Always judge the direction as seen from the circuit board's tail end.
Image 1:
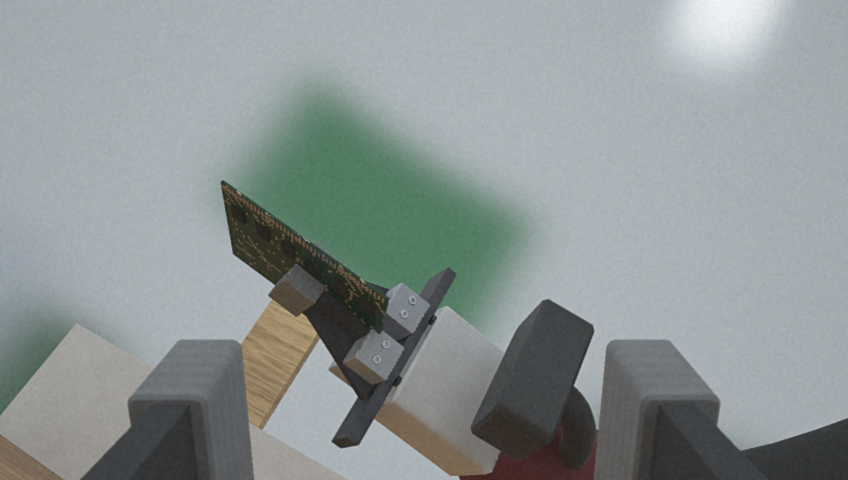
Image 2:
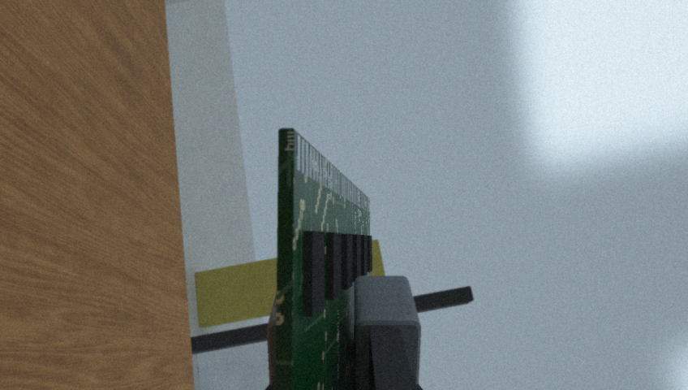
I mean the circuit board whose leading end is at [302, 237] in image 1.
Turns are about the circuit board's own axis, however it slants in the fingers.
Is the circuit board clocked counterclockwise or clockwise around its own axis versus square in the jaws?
Counterclockwise
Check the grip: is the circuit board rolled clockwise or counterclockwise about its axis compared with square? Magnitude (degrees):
Counterclockwise, 8°
